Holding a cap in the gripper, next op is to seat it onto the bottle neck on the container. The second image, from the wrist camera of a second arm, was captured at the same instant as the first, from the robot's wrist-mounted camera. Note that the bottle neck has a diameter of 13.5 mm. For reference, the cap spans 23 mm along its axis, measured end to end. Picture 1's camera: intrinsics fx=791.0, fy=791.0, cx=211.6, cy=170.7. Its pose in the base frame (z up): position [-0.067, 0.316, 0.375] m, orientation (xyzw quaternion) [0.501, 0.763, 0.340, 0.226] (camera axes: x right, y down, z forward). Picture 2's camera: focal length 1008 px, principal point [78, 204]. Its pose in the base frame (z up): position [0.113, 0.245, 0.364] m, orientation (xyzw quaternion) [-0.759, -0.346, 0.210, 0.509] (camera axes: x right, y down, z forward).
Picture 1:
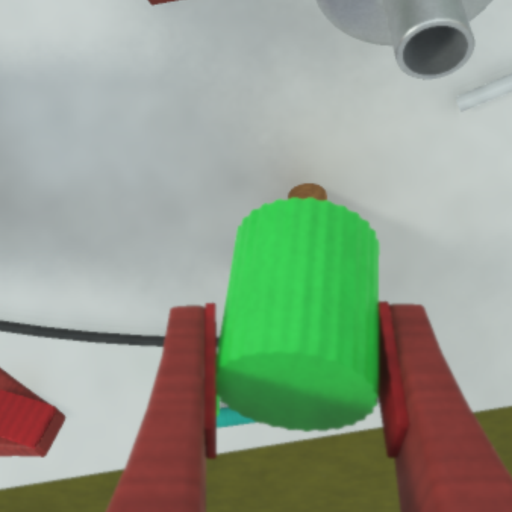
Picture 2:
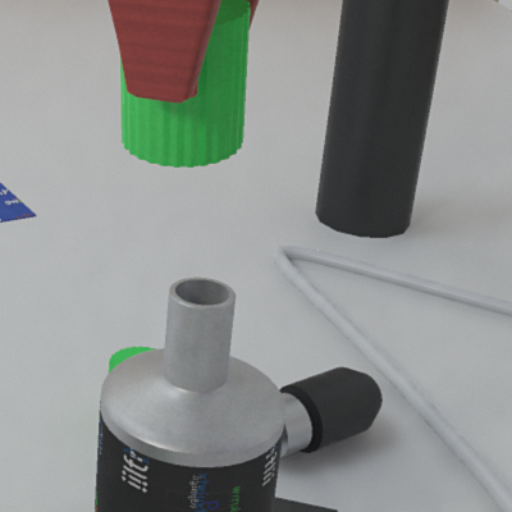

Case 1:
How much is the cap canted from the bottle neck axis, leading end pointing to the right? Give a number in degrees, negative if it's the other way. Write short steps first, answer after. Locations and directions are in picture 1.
Leading end at [306, 244]
20 mm back along its center line: [295, 373]
If it were straight, that would be at [318, 375]
The difference has a component of 21.9 px to the left
At about 8.09 px/mm, that's 21.9 / 8.09 = 2.7 mm
Its tail end leans asin(2.7 / 20) = 8° that way, so its leading end points to the right
Answer: 8
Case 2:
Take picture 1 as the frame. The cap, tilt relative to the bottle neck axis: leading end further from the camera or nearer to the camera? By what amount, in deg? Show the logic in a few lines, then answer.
If it were straight, the cap would be seen about 54° from end-on
It's seen about 52° from end-on
Its tail end leans 54 - 52 = 2° nearer to the camera, so its leading end points further from the camera
Answer: 2 degrees further
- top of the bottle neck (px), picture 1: [435, 51]
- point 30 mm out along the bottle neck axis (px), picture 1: [472, 182]
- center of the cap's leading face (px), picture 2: [182, 138]
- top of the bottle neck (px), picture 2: [202, 292]
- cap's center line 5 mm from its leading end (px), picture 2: [182, 111]
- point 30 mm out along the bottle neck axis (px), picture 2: [215, 152]
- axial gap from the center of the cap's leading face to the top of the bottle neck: 40.5 mm
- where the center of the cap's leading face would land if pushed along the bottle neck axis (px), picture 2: [165, 351]
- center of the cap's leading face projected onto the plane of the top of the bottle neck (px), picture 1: [289, 55]
